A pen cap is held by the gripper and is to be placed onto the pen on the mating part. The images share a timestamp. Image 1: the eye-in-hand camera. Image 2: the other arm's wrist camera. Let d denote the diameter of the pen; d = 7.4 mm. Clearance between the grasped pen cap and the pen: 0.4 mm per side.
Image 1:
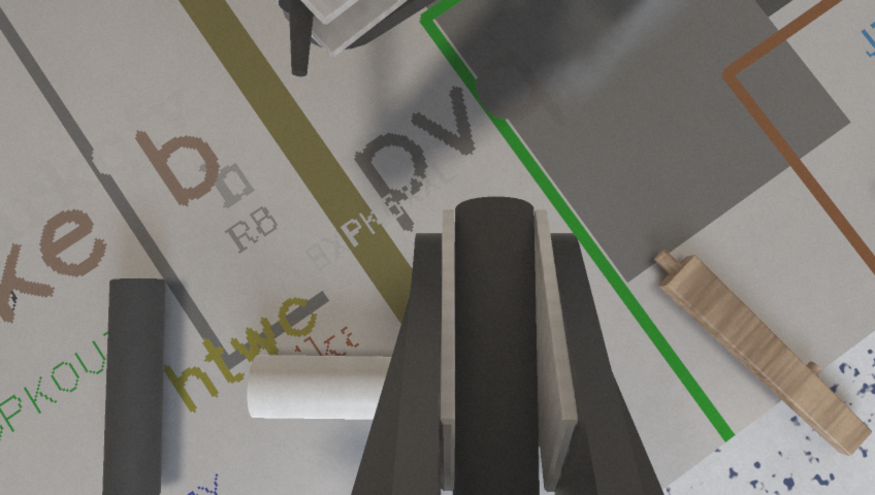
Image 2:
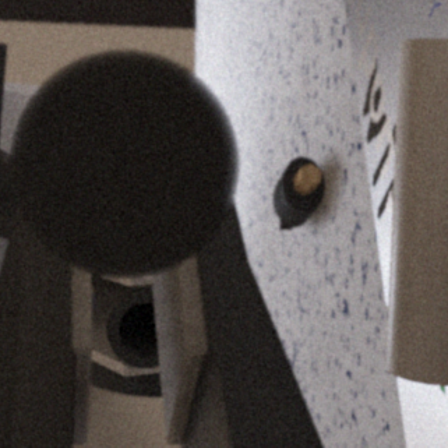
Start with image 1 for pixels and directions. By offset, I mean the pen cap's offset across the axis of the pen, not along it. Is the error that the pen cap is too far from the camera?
Yes
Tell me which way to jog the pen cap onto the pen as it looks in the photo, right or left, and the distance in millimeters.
Left, 29 millimeters
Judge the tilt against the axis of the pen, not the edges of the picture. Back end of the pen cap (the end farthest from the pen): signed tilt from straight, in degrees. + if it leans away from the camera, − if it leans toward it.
-5.4°
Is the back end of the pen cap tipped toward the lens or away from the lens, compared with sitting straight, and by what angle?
Toward the lens, 5.4°
